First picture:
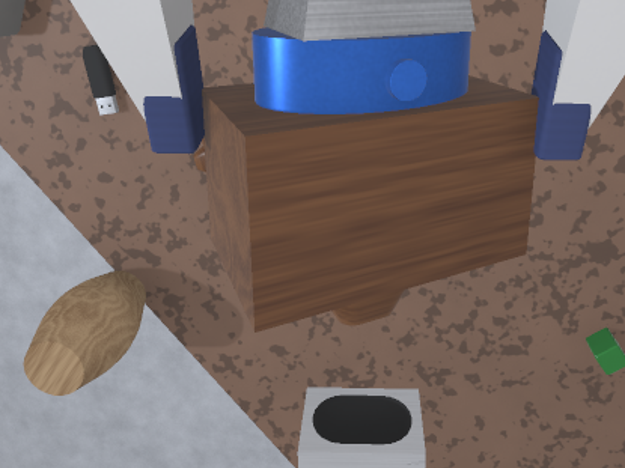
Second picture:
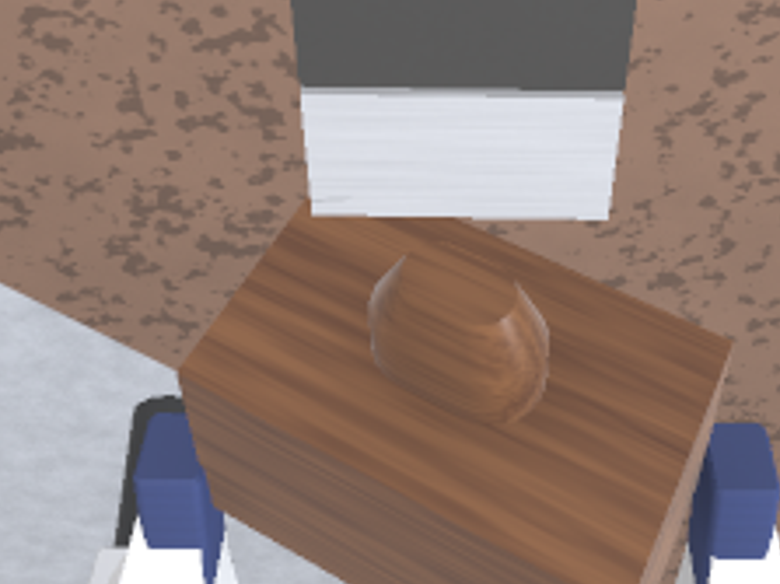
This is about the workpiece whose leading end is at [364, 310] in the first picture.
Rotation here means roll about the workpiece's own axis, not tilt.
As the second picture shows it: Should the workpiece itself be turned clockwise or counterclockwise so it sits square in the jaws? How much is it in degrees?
26.9° counterclockwise

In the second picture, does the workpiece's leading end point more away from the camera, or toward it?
Toward
